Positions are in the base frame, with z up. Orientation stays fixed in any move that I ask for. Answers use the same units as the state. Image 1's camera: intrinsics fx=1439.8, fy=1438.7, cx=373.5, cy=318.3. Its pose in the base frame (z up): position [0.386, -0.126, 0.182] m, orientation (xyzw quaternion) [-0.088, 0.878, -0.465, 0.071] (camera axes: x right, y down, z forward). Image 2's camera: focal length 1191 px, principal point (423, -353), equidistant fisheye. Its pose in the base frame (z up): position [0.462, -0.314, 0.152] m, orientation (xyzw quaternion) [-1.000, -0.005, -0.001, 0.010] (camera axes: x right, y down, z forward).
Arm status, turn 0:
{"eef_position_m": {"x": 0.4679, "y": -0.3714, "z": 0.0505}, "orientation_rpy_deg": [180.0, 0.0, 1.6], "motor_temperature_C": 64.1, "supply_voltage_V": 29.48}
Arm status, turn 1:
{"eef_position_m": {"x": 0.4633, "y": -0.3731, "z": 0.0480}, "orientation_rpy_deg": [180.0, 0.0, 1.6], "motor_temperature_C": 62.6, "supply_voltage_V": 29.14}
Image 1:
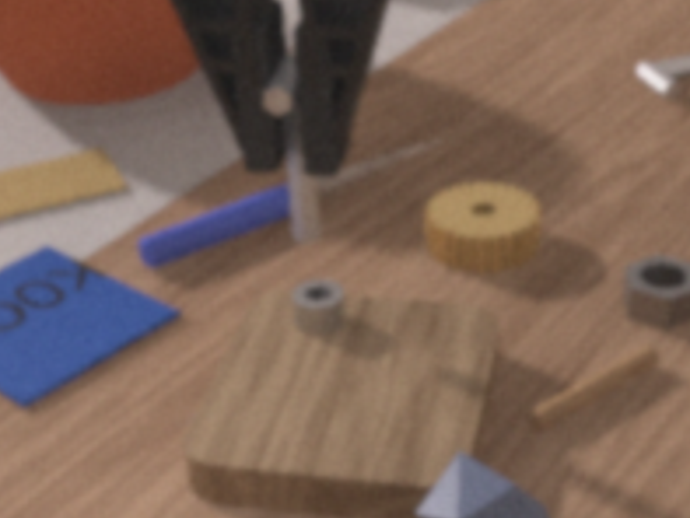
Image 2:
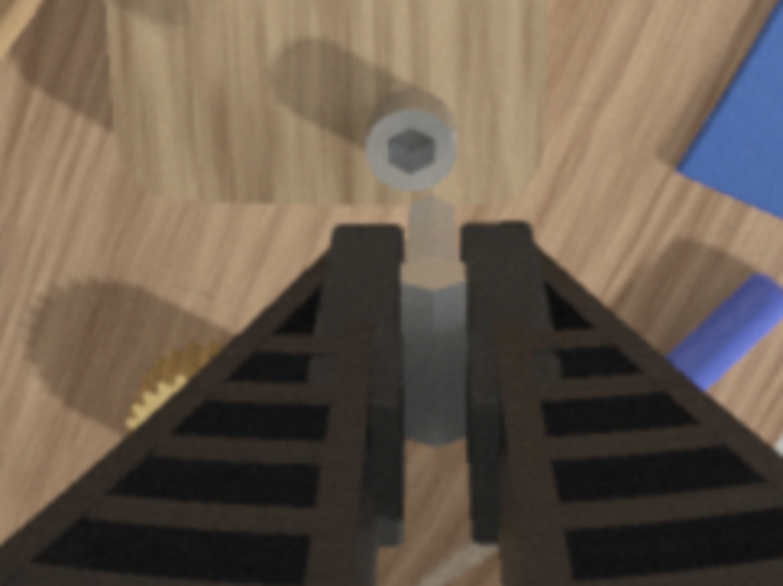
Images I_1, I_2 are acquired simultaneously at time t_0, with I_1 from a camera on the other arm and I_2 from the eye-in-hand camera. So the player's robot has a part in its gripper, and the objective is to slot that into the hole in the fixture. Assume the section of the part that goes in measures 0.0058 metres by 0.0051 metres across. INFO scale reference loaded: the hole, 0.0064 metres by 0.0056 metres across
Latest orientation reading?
[180.0, 0.0, 1.6]
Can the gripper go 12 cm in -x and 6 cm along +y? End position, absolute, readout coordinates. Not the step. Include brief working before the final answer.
Now at {"x": 0.4633, "y": -0.3731, "z": 0.0480}
Move by {"x": -0.1200, "y": 0.0600, "z": 0.0000}
x: 0.4633 - 0.1200 = 0.3433
y: -0.3731 + 0.0600 = -0.3131
z: 0.0480 + 0.0000 = 0.0480
Answer: {"x": 0.3433, "y": -0.3131, "z": 0.0480}
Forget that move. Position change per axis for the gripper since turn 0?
{"x": -0.0046, "y": -0.0017, "z": -0.0025}
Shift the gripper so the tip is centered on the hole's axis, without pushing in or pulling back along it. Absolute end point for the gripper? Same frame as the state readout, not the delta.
{"x": 0.4609, "y": -0.3700, "z": 0.0480}
